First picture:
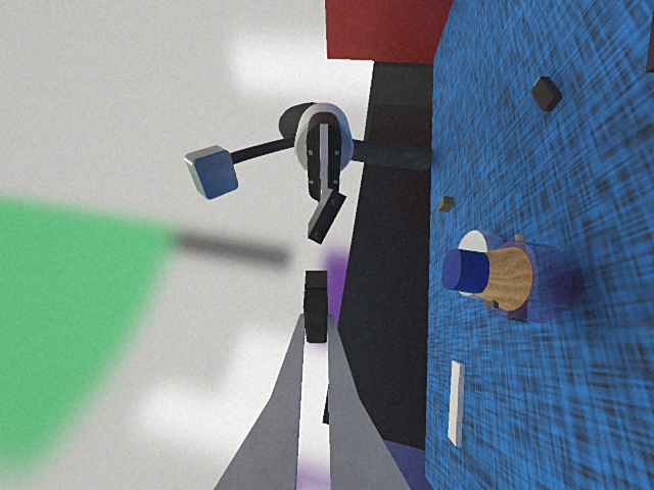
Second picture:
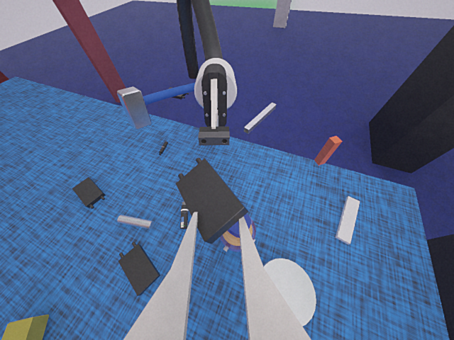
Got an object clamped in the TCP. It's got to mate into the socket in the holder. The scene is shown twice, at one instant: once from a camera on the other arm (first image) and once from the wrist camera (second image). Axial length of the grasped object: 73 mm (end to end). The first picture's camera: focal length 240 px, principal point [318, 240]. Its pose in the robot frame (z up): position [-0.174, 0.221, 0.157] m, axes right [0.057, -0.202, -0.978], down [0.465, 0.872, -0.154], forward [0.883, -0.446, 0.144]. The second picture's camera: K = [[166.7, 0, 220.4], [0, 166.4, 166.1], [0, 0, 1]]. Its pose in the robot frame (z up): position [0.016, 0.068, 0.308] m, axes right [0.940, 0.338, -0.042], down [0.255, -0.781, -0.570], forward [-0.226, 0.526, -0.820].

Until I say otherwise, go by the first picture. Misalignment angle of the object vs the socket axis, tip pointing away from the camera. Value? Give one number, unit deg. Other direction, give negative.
-29
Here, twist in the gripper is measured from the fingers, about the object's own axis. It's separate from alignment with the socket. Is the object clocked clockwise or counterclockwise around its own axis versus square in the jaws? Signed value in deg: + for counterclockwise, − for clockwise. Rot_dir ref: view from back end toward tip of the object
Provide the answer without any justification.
29
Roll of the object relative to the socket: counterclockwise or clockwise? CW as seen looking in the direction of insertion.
Counterclockwise
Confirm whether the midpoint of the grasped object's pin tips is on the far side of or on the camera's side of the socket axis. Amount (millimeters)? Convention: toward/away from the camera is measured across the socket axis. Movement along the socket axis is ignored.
Camera's side, 24 mm
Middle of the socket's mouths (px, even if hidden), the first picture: [317, 289]
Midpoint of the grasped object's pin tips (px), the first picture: [327, 219]
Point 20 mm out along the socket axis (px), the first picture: [317, 263]
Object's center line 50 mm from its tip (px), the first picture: [323, 211]
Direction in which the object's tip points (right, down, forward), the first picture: [0.03, 0.22, -0.97]
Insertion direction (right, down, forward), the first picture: [-0.01, 0.67, -0.74]
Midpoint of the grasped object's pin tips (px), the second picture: [189, 167]
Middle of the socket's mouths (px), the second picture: [214, 141]
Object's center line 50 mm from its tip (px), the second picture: [212, 203]
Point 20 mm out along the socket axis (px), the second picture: [213, 152]
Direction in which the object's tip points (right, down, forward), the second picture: [-0.49, -0.56, 0.66]
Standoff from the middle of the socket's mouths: 34 mm
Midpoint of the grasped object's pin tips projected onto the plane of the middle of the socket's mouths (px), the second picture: [193, 146]
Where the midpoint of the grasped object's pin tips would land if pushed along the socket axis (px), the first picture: [329, 260]
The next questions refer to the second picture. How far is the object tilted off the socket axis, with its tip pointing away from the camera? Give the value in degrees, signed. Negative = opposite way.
9
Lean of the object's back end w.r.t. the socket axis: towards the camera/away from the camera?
Towards
